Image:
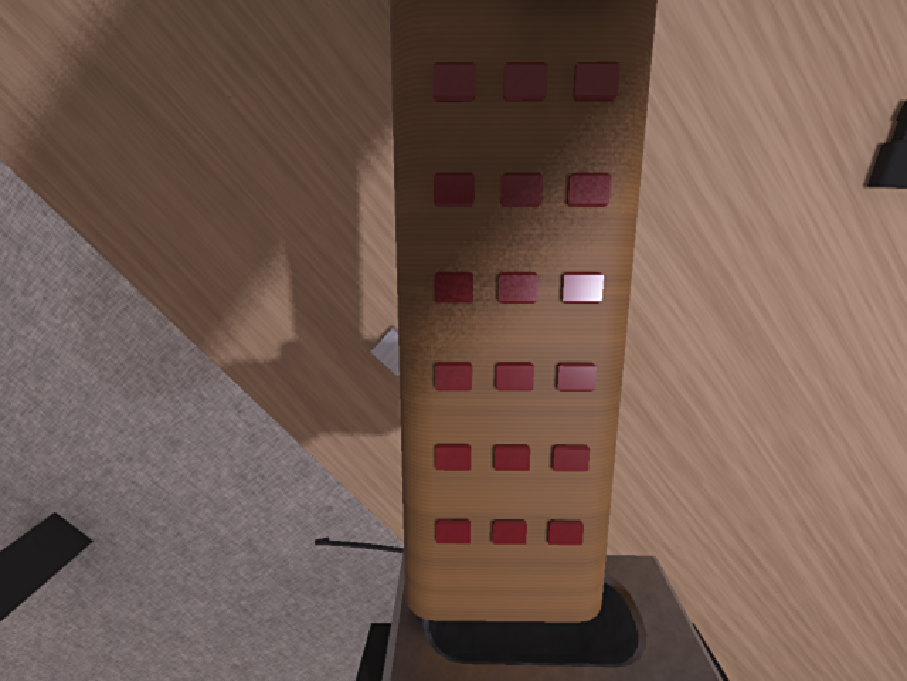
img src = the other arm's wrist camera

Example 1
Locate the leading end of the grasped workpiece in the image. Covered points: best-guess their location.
x=501, y=591
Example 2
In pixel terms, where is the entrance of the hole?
x=530, y=610
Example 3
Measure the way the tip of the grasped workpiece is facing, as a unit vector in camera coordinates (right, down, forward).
[0.00, 0.98, 0.20]
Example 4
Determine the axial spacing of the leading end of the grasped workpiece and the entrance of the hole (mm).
1.1
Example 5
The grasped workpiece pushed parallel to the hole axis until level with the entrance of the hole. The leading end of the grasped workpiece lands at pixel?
x=500, y=595
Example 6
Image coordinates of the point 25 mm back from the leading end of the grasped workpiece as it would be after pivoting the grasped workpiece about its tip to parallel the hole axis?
x=508, y=473
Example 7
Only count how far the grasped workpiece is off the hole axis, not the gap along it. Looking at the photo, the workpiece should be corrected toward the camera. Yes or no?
Yes
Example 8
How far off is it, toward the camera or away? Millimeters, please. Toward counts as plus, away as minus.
-1.5 mm
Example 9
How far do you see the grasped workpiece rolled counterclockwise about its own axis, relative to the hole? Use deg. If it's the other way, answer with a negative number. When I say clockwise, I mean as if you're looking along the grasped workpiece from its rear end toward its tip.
0.4
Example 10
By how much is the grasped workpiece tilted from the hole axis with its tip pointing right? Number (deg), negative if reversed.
1.9
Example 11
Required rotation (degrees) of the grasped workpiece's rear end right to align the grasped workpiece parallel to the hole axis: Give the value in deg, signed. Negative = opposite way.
1.9
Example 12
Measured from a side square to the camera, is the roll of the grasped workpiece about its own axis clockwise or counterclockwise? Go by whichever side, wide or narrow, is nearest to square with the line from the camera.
counterclockwise
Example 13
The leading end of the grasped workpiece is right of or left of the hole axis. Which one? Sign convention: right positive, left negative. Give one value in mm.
-5.2
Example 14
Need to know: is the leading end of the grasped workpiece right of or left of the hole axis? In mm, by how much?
5.2 mm left
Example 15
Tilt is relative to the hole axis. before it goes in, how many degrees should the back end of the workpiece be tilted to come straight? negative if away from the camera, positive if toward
+8.7°
